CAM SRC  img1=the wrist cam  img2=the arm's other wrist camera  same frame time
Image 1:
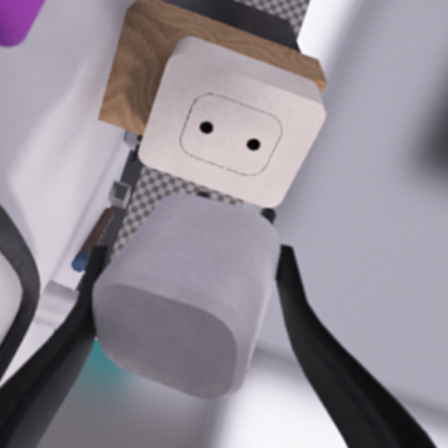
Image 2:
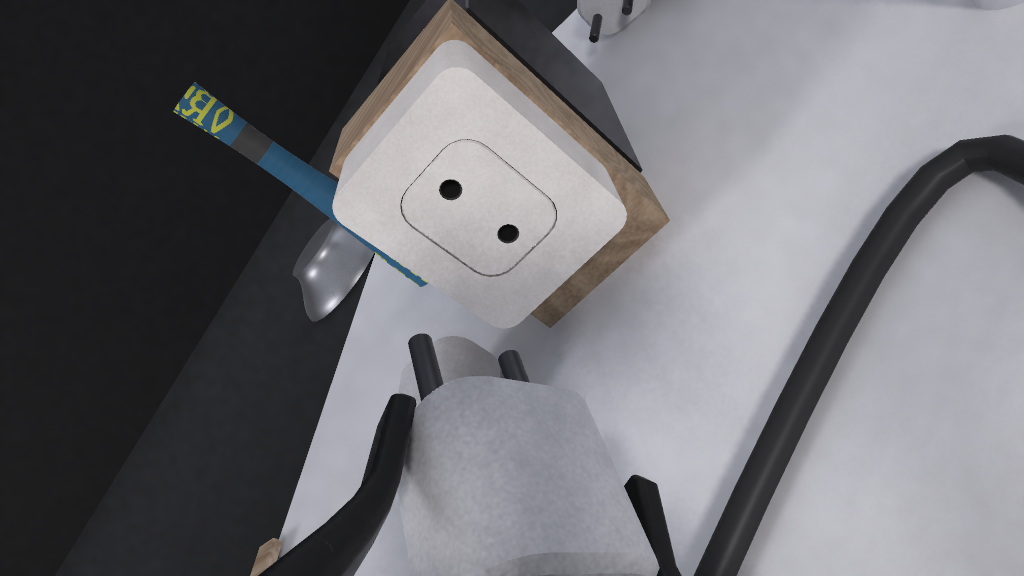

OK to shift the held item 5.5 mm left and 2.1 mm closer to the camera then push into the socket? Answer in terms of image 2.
No. That move goes the wrong way. Tilt the held item's tail end 10 degrees left and 9 degrees closer to the camera, pivoting on its tip. Twist it 15 degrees clockwise, as seen from its tail end. Shift the held item 5.5 mm right and 2.1 mm closer to the camera. Then push it straight in.

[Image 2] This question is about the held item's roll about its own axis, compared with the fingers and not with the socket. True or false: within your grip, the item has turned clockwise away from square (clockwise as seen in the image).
True

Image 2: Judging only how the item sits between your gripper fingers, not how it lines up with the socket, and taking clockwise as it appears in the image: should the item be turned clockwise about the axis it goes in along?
No

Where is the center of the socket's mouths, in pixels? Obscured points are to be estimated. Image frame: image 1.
[230, 136]

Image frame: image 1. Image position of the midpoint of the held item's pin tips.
[235, 204]

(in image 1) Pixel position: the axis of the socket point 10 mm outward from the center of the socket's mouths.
[228, 148]

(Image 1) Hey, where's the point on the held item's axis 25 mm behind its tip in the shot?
[207, 258]

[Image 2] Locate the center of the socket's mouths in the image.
[480, 212]

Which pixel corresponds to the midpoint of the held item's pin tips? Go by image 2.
[465, 348]

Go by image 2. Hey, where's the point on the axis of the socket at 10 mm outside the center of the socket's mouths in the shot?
[482, 232]

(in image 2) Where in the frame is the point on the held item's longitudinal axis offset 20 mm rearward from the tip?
[491, 432]

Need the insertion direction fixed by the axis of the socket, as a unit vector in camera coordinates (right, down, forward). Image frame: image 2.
[-0.10, -0.55, 0.83]

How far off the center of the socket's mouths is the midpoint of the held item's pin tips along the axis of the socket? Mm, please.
50.5 mm

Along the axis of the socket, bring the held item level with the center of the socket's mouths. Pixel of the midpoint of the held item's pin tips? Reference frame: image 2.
[458, 221]

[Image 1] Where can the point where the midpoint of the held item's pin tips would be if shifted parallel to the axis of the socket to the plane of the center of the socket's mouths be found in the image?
[241, 126]
